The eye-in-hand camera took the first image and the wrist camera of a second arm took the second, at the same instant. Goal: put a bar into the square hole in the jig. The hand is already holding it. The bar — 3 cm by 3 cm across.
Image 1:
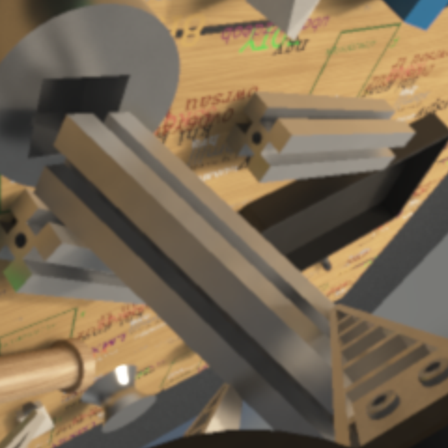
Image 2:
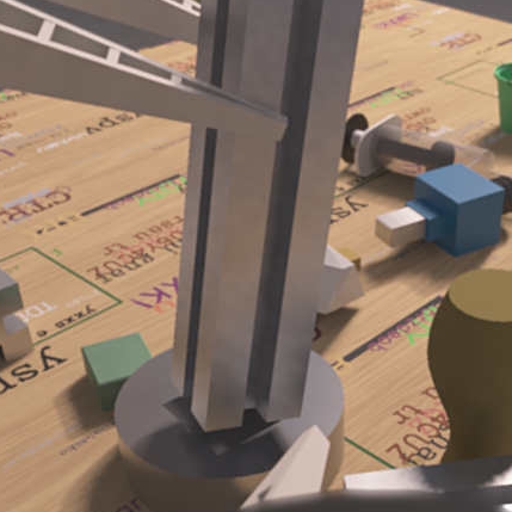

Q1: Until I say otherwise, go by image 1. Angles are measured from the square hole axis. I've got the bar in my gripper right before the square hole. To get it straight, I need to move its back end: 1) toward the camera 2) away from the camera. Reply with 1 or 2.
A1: 1
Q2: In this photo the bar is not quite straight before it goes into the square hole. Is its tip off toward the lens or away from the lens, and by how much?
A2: Toward the lens, 8°
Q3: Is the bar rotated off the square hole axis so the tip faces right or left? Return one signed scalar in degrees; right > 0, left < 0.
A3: -10
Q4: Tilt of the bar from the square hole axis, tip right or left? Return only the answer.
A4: left
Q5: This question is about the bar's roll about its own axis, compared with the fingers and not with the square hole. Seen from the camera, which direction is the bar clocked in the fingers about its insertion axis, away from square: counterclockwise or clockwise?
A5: counterclockwise
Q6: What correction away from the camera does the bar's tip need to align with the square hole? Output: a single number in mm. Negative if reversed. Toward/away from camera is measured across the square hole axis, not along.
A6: -3.5
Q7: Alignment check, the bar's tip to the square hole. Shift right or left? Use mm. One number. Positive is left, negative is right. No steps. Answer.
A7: -5.8
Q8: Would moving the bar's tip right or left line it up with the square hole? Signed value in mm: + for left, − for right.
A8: -5.8
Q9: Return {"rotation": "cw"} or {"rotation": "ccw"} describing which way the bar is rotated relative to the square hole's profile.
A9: {"rotation": "cw"}
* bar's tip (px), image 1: (82, 151)
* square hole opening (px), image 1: (78, 116)
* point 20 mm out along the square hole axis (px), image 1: (110, 160)
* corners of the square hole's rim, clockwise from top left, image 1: (42, 78), (130, 74), (107, 147), (27, 158)
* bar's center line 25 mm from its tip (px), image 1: (135, 202)
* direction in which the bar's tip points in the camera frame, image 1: [-0.72, -0.69, 0.11]
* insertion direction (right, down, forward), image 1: [-0.58, -0.78, 0.24]
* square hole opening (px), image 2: (231, 407)
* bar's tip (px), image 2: (234, 397)
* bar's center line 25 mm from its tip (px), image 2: (243, 324)
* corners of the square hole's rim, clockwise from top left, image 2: (161, 404), (242, 365), (300, 410), (218, 454)
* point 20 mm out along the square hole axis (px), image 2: (226, 356)
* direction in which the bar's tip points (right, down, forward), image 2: [-0.17, 0.88, 0.44]
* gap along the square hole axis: 9.1 mm
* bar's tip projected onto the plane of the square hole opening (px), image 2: (236, 420)
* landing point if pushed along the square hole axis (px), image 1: (68, 132)
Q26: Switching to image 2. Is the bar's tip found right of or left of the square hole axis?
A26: right
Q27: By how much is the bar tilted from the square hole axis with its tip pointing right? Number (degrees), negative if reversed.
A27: -10
